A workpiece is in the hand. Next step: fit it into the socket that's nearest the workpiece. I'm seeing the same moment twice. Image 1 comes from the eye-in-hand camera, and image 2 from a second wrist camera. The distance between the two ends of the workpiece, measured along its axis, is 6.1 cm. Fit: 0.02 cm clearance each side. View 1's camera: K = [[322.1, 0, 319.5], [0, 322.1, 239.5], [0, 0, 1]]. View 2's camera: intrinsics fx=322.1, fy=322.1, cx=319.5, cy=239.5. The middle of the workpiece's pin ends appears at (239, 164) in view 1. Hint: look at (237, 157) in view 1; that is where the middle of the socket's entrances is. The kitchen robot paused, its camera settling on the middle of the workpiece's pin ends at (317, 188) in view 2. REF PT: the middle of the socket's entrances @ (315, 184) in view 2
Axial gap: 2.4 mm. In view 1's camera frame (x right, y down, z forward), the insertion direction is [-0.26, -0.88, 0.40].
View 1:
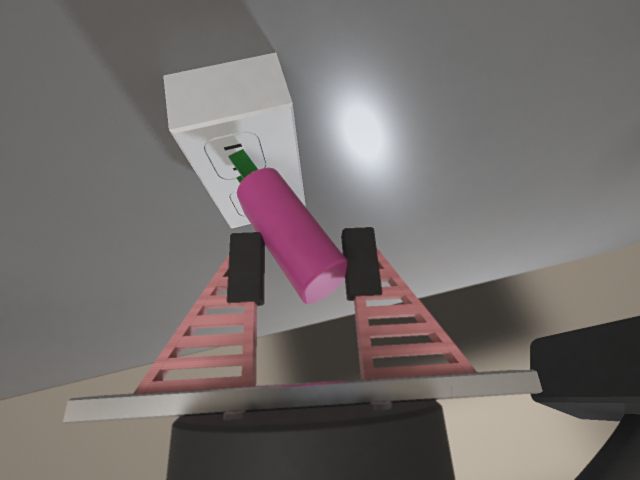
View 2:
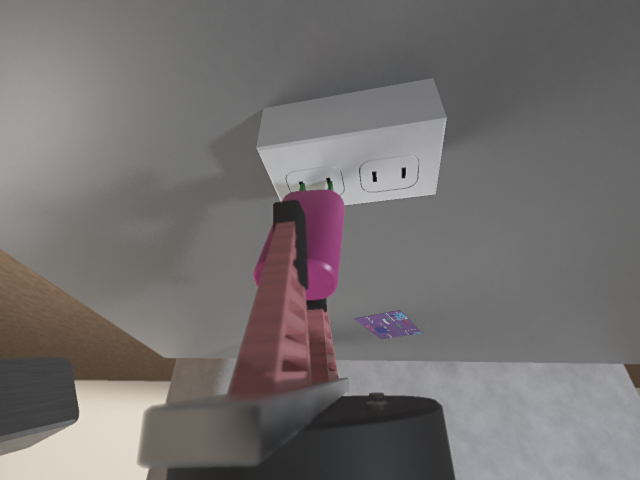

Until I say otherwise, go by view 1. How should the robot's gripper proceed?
Swing the workpiece's back end 18° to the left and 5° away from the viewer, pivoting on its leading end. Roll it 2° anticlockwise, as seen from its back end. Shift the workpiece 1.1 mm toward the viewer. Then slide it straight in.
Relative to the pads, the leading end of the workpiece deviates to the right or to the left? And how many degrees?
Left, 31°
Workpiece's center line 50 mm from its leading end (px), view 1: (308, 260)
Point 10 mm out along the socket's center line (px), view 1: (241, 178)
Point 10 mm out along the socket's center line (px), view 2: (315, 201)
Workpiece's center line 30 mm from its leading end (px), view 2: (308, 225)
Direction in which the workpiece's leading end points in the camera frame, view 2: [0.11, -0.61, 0.78]
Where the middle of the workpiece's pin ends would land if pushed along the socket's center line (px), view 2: (317, 184)
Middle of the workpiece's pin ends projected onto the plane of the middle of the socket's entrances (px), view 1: (238, 159)
